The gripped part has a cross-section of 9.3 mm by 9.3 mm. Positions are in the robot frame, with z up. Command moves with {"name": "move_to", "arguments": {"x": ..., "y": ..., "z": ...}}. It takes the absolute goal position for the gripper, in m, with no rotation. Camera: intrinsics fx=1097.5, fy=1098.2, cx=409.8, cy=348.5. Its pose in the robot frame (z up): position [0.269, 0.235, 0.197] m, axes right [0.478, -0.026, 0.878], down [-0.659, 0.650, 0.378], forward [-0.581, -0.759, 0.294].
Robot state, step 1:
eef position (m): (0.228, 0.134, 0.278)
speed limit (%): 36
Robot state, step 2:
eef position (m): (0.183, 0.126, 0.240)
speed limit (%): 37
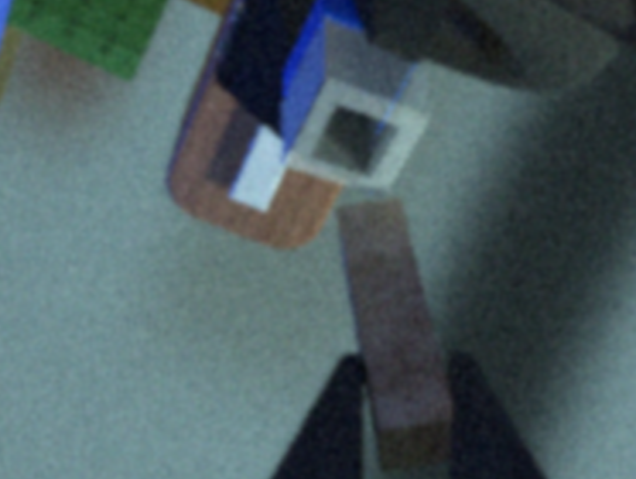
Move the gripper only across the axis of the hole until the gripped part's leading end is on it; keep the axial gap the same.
{"name": "move_to", "arguments": {"x": 0.194, "y": 0.128, "z": 0.232}}
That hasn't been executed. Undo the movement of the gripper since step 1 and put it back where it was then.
{"name": "move_to", "arguments": {"x": 0.228, "y": 0.134, "z": 0.278}}
